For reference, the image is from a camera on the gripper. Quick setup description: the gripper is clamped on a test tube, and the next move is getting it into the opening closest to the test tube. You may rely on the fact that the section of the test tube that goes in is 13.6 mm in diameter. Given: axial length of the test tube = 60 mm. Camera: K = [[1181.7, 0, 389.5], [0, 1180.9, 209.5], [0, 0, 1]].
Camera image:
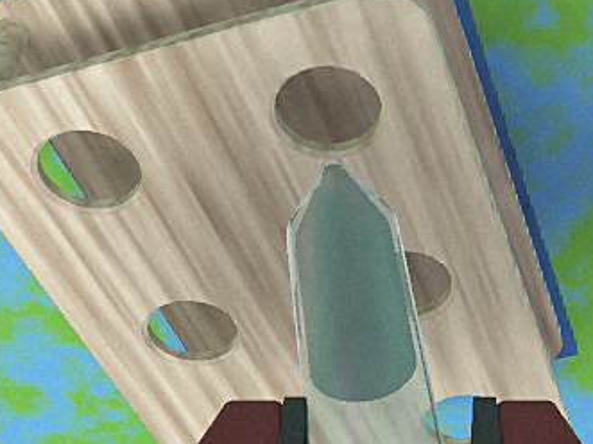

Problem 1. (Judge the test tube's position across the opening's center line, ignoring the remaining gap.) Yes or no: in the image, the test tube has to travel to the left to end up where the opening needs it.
Yes
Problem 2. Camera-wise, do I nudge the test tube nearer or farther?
farther
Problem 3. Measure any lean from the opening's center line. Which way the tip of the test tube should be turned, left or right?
It should be turned to the right.
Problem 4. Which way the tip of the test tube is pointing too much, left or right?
It points too much to the left.
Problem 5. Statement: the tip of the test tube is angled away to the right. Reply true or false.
false
